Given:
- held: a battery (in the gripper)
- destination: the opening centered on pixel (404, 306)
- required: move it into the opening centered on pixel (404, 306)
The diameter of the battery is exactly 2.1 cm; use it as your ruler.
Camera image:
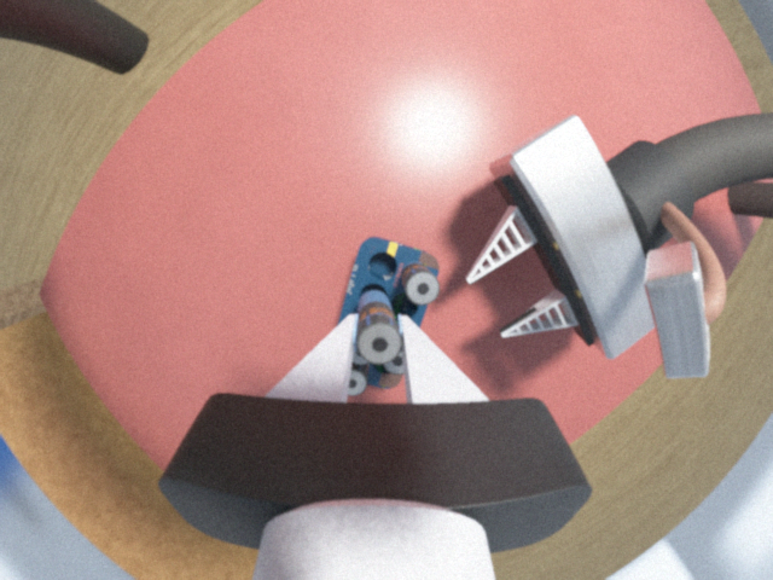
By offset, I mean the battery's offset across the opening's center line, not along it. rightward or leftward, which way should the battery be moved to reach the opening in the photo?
rightward
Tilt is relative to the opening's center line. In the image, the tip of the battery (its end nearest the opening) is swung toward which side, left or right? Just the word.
left
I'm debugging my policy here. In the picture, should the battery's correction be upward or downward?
Downward
